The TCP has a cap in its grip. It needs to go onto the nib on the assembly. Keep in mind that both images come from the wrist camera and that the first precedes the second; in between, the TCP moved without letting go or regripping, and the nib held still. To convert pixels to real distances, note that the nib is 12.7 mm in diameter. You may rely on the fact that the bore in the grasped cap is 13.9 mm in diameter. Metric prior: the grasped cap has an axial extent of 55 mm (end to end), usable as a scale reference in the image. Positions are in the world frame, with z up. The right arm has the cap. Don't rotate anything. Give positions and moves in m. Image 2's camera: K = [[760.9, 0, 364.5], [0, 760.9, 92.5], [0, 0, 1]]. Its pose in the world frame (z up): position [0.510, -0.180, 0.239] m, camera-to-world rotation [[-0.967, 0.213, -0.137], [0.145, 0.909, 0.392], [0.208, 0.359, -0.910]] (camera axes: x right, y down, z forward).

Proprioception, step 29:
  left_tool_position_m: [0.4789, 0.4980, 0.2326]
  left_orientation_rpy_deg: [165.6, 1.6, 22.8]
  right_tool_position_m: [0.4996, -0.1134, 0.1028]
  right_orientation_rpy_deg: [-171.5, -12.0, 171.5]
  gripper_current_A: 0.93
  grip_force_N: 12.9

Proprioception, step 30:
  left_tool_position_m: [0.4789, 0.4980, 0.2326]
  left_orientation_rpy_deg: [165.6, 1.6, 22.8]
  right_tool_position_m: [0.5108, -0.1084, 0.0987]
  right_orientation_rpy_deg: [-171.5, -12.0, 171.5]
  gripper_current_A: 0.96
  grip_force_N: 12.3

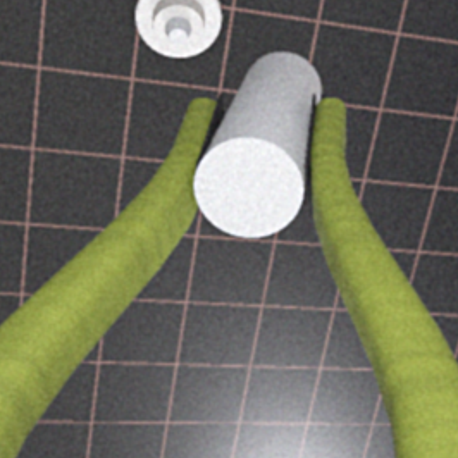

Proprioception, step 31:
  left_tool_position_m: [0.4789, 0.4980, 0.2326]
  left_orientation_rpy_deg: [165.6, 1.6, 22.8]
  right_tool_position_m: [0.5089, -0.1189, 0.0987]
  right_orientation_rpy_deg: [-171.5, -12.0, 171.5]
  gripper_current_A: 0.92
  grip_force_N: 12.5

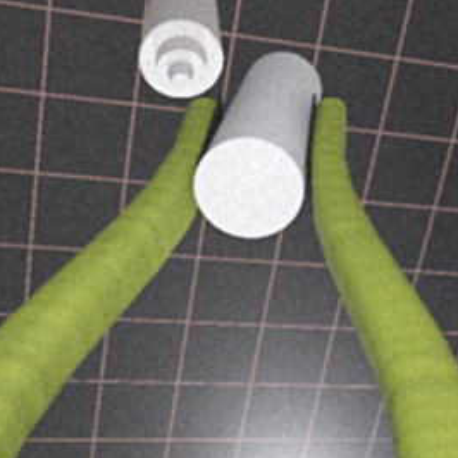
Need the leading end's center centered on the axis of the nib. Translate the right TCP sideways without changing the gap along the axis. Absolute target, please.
[0.5313, -0.1249, 0.0987]
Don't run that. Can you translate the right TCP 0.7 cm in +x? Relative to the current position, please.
[0.0070, 0.0000, 0.0000]
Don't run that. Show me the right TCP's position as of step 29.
[0.4996, -0.1134, 0.1028]
